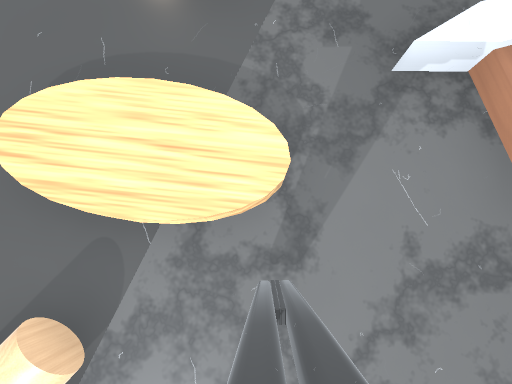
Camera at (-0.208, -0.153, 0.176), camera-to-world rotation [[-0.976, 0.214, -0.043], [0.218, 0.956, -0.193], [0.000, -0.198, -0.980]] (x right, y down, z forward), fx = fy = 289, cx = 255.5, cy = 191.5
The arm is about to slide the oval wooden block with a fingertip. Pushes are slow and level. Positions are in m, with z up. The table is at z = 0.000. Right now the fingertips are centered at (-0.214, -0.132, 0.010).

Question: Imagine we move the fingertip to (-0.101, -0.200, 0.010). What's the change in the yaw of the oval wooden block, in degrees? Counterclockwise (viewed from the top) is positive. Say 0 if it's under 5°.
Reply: 0

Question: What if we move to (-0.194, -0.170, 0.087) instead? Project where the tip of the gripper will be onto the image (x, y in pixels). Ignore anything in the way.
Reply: (199, 205)
